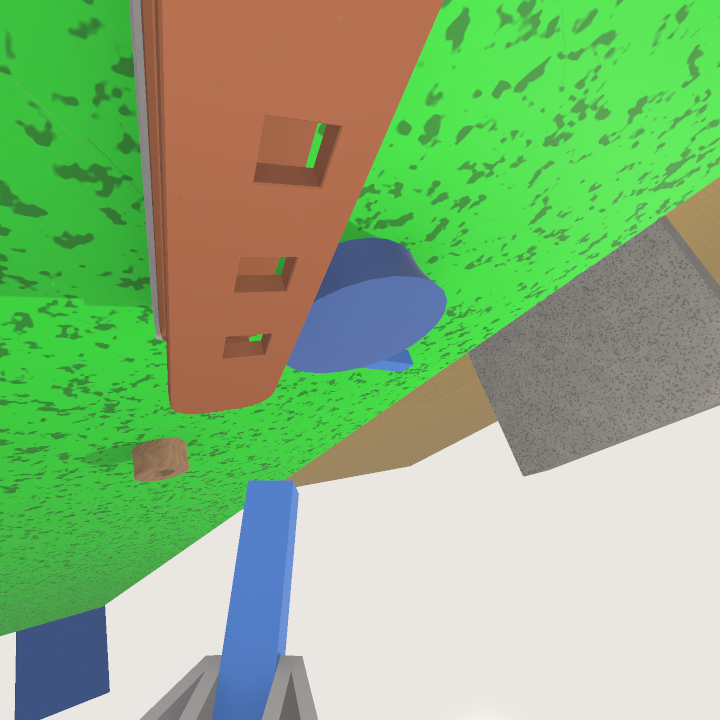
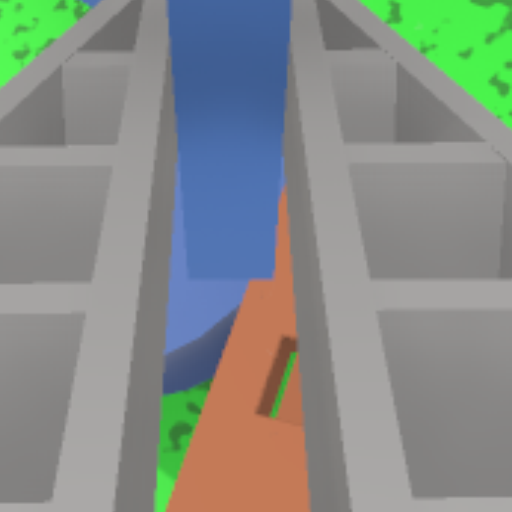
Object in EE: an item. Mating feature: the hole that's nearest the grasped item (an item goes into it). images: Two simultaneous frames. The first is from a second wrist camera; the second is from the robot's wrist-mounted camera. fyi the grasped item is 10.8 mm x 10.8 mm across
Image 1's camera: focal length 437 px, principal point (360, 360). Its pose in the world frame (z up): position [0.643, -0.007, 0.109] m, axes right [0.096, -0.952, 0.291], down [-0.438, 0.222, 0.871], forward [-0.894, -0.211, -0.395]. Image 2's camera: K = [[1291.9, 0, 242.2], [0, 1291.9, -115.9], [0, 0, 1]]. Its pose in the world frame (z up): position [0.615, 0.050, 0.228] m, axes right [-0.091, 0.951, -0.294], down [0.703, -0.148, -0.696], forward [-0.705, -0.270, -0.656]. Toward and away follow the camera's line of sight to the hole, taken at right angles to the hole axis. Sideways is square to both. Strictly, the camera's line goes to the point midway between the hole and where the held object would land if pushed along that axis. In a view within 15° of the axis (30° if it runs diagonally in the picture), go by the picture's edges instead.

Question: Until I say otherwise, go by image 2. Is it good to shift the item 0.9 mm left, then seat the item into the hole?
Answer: No. Swing the item's rear end 11 degrees left and 16 degrees away from the camera, pivoting on its tip. Roll it 20 degrees clockwise, as seen from its rear end. Then make that move, and slide it straight in.
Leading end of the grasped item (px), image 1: (274, 487)
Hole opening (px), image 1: (246, 347)
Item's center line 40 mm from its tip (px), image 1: (251, 689)
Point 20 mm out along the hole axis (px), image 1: (260, 412)
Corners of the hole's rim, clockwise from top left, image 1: (226, 337), (271, 334), (264, 355), (222, 359)
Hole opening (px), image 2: (307, 382)
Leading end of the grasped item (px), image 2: (230, 238)
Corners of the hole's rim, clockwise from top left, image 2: (282, 335), (357, 351), (333, 432), (256, 413)
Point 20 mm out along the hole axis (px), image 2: (269, 317)
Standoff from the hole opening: 39.9 mm
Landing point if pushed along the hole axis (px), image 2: (311, 377)
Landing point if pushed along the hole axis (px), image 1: (244, 348)
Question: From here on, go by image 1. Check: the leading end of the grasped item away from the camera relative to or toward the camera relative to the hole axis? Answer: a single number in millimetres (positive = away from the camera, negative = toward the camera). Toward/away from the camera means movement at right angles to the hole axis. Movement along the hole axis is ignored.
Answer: 0.7
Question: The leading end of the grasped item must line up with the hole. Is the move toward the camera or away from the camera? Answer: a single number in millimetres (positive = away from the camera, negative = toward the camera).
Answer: -0.7
